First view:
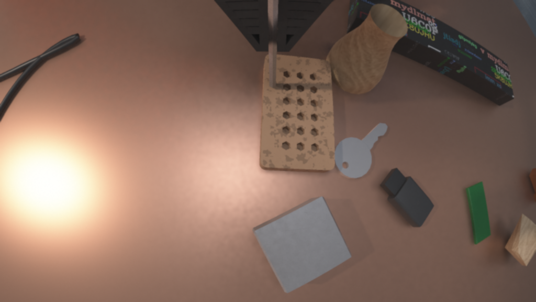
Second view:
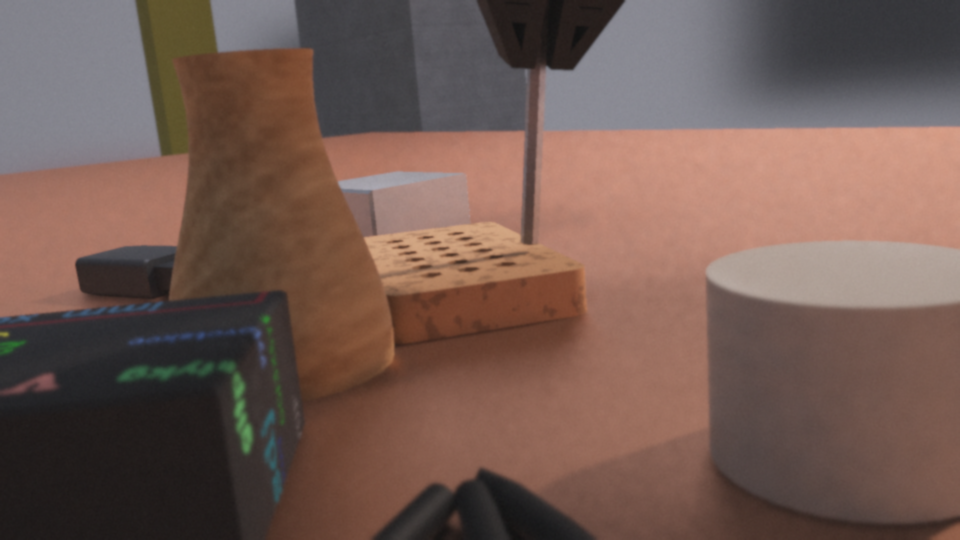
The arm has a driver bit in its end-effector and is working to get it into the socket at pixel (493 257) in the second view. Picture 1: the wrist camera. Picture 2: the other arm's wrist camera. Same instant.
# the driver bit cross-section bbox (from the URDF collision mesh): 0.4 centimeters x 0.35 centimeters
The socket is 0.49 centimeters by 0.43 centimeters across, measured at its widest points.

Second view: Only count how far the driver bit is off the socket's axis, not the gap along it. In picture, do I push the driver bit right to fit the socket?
No
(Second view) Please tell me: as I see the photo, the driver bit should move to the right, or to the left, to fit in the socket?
To the left
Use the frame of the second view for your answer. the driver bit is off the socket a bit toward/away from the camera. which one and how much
away, 3 mm
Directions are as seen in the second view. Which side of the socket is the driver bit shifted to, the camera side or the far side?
The far side, 3 mm.
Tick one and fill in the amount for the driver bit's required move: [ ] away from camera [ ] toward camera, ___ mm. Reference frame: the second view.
Toward camera, 3 mm
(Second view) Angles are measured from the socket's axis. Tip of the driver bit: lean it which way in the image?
Right
